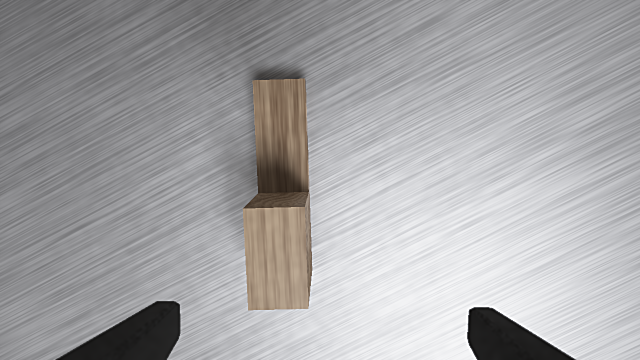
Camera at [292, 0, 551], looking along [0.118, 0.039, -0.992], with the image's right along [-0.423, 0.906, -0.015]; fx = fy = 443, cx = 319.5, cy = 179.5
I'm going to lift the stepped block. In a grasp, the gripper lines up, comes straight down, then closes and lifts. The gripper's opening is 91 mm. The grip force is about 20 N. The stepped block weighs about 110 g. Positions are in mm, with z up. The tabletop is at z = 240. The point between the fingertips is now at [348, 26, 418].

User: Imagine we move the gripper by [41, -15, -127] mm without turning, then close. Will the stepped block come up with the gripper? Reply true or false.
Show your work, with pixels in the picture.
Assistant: Open fingertips: [200, 277] and [349, 279]
Their height above the table: 50 mm
Way in: clear.
The fingers overlap it by 19 mm from their tips.
Width at the pads: 34 mm
Once gripped, the pads press on it head-on.
Weight: about 110 g
Center of mass: [282, 220], 31 mm horizontally from the middle of where it's gripped
The pads can hold that.
Answer: true

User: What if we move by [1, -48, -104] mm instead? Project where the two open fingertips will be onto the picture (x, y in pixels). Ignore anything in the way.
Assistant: [161, 202] and [328, 204]
